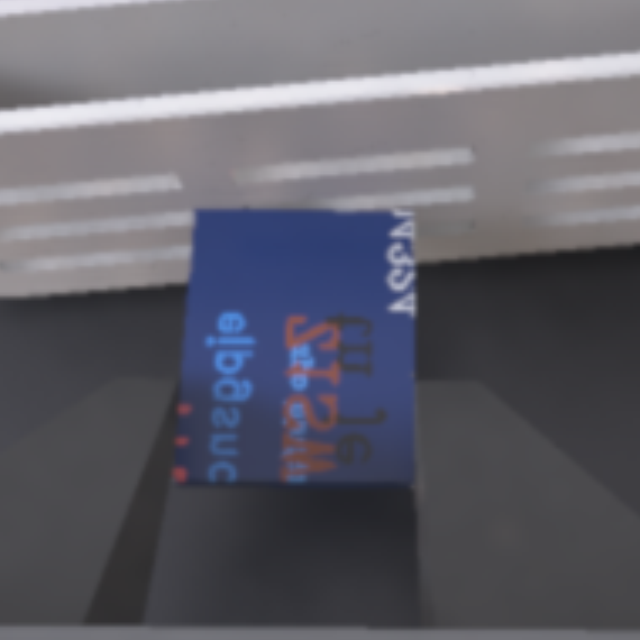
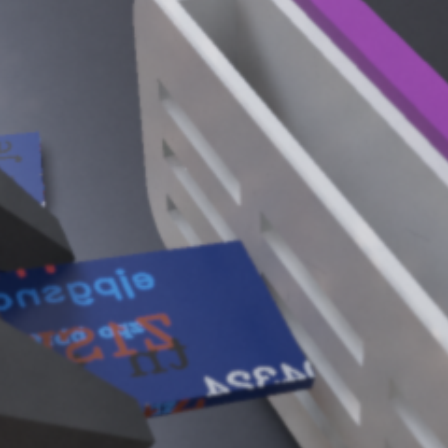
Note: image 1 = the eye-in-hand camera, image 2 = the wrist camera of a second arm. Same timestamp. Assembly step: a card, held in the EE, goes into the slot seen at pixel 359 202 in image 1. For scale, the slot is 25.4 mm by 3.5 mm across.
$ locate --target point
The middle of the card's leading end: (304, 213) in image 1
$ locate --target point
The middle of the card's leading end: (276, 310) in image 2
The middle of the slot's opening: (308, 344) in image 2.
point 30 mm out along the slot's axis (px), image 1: (377, 464)
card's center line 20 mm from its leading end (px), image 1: (298, 376)
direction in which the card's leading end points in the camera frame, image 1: [0.01, -0.90, 0.44]
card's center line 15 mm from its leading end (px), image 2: (156, 330)
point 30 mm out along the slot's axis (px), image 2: (64, 426)
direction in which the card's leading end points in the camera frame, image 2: [0.92, -0.16, 0.36]
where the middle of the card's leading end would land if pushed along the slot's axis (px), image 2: (284, 308)
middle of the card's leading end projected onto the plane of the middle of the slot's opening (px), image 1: (303, 204)
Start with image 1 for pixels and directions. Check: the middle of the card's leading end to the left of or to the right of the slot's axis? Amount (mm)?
6 mm left
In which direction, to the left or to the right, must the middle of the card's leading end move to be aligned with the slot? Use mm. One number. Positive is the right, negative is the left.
6
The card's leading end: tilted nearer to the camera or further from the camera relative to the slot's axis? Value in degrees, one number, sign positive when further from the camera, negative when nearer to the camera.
8
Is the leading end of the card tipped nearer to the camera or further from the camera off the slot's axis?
further
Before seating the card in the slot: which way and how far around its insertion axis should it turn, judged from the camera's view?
counterclockwise 4°
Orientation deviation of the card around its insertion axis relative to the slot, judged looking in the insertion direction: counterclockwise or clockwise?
clockwise
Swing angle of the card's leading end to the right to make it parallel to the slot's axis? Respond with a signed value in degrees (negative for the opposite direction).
-4
